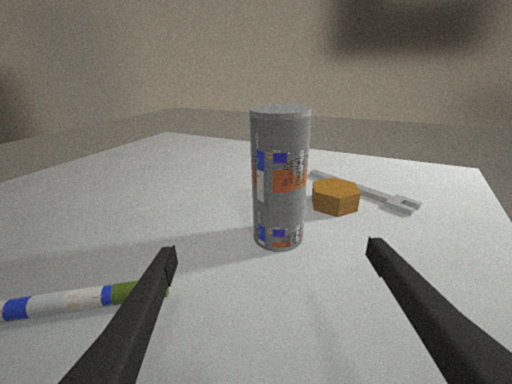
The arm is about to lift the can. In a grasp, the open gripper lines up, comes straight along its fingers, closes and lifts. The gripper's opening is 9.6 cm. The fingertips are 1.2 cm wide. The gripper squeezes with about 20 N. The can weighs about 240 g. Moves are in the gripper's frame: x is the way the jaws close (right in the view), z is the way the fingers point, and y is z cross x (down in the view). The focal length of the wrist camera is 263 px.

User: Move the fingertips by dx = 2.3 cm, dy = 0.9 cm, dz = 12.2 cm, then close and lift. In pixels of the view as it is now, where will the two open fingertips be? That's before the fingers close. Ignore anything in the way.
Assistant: (233, 175) and (335, 171)

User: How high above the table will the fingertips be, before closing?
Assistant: 7.6 cm

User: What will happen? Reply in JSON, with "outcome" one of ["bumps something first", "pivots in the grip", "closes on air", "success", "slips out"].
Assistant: {"outcome": "success"}

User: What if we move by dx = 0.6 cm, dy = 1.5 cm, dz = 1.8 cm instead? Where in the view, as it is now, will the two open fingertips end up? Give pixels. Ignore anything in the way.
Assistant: (198, 252) and (360, 245)

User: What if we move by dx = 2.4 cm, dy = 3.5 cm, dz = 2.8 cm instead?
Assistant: (231, 266) and (376, 259)

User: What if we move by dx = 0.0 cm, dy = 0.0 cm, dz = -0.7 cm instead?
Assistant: (173, 262) and (372, 254)

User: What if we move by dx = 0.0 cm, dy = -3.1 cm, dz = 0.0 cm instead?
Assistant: (165, 198) and (377, 190)
